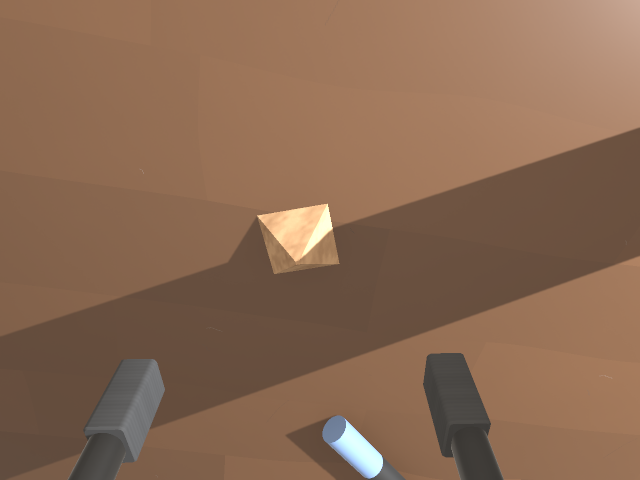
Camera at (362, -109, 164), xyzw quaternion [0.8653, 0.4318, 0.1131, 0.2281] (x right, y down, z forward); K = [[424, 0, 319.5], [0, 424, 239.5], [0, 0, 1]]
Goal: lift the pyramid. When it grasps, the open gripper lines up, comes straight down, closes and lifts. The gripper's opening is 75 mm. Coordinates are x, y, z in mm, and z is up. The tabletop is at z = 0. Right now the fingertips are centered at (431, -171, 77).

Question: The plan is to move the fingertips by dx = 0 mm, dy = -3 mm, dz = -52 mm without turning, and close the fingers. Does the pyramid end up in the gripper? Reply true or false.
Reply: false
